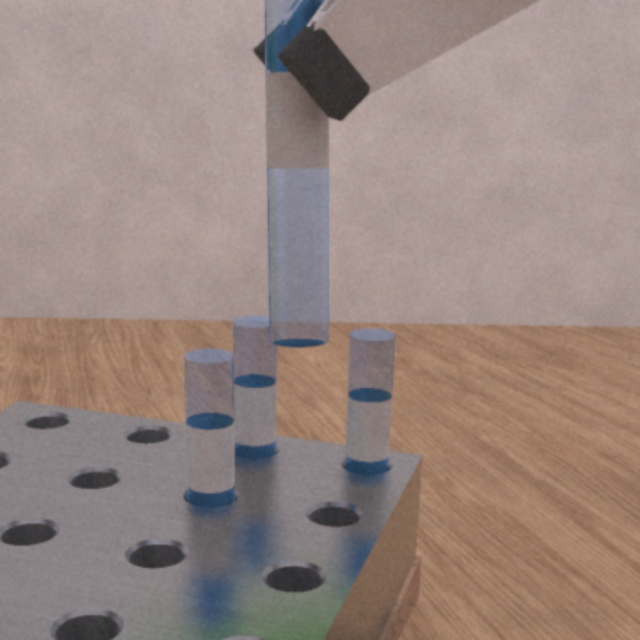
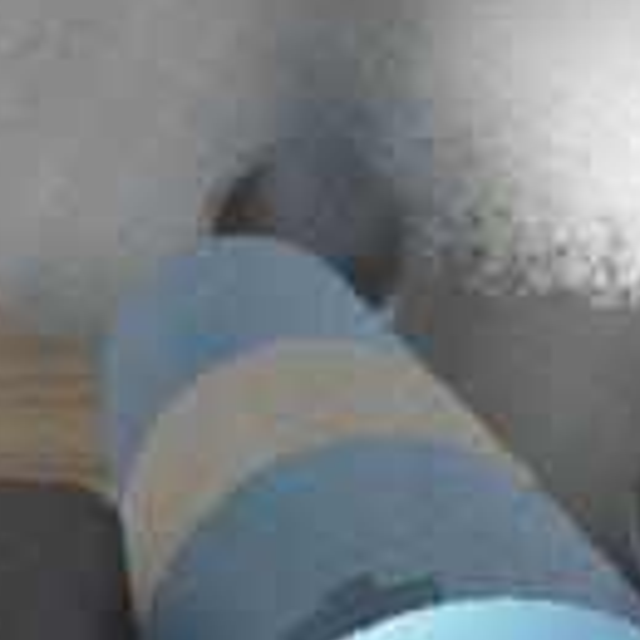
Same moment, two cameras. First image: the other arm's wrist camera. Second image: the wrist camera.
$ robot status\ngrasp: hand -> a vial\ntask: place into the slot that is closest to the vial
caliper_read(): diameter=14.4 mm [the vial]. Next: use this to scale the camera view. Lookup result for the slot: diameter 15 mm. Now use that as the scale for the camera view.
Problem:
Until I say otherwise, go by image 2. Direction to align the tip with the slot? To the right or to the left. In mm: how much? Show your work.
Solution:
Tip at [240, 369], slot at [305, 250]
Gap along the axis ≈ 64.9 mm
Pushed straight in, it lands at [290, 250]
Its miss has a component of 14.9 px to the left
Scale that way ≈ 12.98 px/mm
Offset = 14.9 / 12.98 = 1.1 mm
So: Right, 1.1 mm
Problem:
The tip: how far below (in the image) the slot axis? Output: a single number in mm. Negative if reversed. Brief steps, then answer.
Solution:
Tip at [240, 369], slot at [305, 250]
Gap along the axis ≈ 64.9 mm
Pushed straight in, it lands at [290, 250]
Its miss has a component of 0.3 px toward the top of the picture
Scale that way ≈ 12.93 px/mm
Offset = 0.3 / 12.93 = 0.0 mm
So: 0.0
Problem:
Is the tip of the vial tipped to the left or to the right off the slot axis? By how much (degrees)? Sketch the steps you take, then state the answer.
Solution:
Tip at [240, 369]
50 mm back along its center line: [341, 586]
If it were straight, that would be at [152, 579]
The difference has a component of 188.3 px to the right
At about 29.59 px/mm, that's 188.3 / 29.59 = 6.4 mm
Its rear end leans asin(6.4 / 50) = 7° that way, so its tip points to the left
So: Left, 7 degrees
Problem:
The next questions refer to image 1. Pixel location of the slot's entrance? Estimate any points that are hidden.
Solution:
[294, 575]
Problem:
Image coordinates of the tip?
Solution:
[299, 342]
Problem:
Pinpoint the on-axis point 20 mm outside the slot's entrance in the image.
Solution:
[295, 508]
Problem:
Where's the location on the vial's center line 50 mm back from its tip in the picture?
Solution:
[297, 127]
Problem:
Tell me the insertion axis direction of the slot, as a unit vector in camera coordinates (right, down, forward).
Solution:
[-0.03, 0.93, 0.38]
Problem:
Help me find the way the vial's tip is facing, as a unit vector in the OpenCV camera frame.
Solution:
[0.00, 0.97, 0.26]
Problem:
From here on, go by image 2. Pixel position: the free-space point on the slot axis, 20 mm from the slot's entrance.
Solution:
[295, 278]
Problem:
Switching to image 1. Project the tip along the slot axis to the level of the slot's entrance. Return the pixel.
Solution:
[295, 578]
